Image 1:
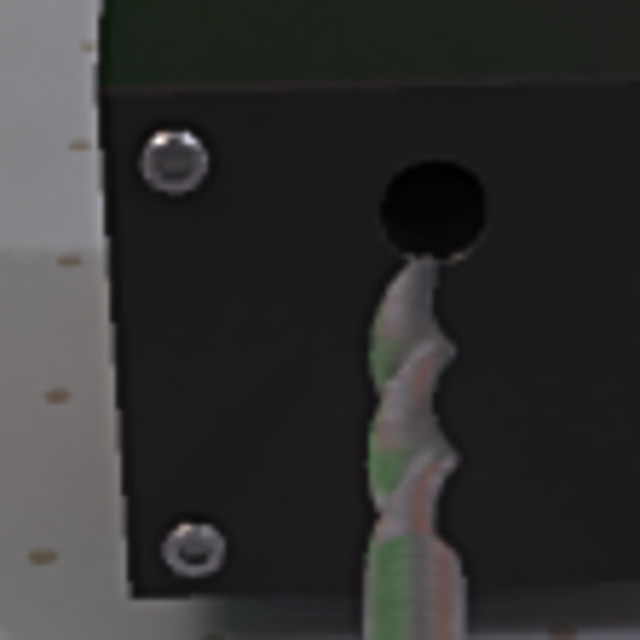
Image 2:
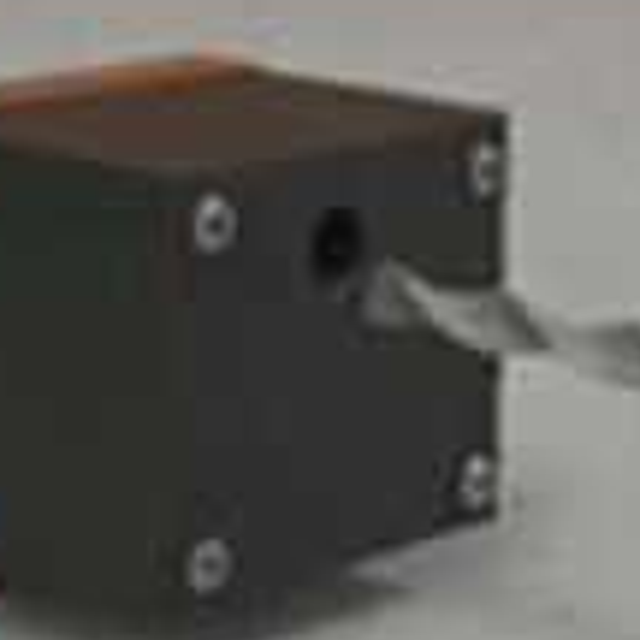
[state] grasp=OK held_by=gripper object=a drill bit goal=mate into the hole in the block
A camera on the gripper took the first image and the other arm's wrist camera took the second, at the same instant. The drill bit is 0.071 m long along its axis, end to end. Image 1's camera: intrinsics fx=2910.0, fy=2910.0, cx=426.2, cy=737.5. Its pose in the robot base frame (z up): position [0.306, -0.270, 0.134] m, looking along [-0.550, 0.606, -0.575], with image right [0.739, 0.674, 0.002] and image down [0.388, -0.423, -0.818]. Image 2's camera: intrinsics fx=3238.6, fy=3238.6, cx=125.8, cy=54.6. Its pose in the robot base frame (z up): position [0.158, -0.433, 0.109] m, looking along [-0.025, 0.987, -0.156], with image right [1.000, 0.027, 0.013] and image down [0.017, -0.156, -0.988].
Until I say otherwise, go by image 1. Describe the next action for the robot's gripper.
Tilt the drill bit's rear end 3.8° to the right, pivoting on its leading end. Move the drill bit 0.2 cm to the right and 0.3 cm nearer to the camera. Then slide it straight in.

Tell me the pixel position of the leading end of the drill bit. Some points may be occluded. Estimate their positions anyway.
(413, 291)

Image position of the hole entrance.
(434, 213)

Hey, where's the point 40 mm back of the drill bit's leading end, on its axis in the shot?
(413, 580)

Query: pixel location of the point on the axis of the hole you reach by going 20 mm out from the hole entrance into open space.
(455, 336)

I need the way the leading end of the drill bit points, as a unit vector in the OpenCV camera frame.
[0.00, -0.57, 0.82]

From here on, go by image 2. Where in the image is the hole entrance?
(338, 247)

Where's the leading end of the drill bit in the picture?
(379, 290)

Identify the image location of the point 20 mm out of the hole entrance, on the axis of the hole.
(498, 281)

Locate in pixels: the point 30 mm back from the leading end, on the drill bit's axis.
(619, 351)

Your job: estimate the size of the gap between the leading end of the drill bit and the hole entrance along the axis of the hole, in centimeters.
0.7 cm

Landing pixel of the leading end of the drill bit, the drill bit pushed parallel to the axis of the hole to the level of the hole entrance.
(324, 278)

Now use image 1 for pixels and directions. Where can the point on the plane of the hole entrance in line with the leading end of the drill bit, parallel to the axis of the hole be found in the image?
(407, 248)
